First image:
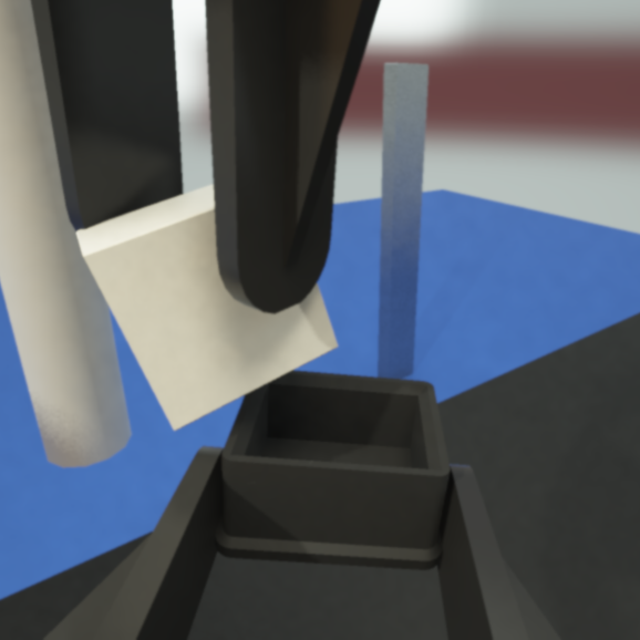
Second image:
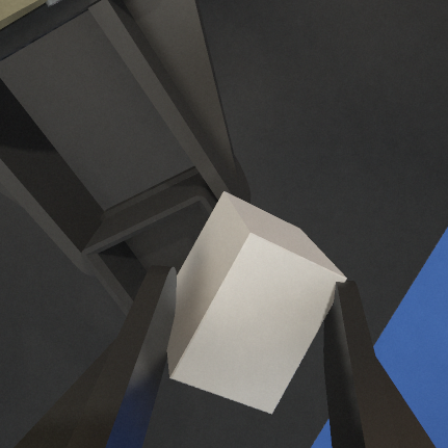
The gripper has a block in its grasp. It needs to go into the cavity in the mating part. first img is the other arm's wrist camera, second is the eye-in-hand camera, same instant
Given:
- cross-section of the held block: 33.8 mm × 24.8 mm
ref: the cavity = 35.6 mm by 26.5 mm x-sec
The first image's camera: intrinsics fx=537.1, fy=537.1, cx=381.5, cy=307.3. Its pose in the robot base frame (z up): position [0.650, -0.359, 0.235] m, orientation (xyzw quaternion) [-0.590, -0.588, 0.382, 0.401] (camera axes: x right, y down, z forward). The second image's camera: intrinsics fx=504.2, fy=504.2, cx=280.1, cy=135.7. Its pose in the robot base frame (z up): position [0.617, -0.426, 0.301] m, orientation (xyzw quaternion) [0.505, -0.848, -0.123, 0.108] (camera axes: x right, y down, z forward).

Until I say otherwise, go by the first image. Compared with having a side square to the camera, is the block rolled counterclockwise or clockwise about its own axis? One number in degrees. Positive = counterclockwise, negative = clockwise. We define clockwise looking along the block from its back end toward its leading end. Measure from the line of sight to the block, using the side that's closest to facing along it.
8

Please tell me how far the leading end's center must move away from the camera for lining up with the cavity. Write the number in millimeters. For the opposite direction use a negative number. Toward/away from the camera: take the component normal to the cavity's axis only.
-4.8

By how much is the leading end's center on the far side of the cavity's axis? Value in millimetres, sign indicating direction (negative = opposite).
4.8

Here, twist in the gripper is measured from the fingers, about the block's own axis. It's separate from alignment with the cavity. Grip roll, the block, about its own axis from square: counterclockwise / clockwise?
clockwise

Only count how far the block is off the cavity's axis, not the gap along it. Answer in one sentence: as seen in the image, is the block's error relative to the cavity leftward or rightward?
Its error is leftward.

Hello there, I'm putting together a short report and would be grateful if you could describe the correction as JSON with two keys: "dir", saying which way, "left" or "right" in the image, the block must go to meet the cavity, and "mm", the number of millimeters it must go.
{"dir": "right", "mm": 21.1}

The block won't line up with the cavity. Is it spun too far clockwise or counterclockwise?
It's spun 31° too far counterclockwise.

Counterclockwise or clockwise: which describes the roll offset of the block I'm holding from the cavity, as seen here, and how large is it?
Counterclockwise, 31°.
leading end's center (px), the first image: (242, 364)
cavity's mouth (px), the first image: (341, 415)
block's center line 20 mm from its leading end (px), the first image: (206, 278)
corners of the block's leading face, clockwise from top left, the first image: (152, 380), (292, 314), (338, 347), (174, 431)
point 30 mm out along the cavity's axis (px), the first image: (353, 284)
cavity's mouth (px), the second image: (169, 268)
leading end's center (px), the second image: (233, 263)
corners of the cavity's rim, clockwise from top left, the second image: (94, 257), (197, 208), (243, 278), (144, 322)
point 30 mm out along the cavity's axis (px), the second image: (141, 341)
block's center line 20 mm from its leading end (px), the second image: (247, 296)
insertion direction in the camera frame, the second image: [0.02, -0.35, 0.94]
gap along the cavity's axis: 8.9 mm
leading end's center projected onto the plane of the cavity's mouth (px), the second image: (236, 246)
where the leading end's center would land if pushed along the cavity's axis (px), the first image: (242, 400)

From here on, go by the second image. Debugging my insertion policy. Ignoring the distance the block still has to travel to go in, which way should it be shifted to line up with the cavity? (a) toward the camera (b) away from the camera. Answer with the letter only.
b

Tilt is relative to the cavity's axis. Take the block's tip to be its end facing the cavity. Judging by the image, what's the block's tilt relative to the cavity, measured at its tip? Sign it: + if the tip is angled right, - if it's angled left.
-13°

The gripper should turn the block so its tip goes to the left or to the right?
So the tip goes to the right.
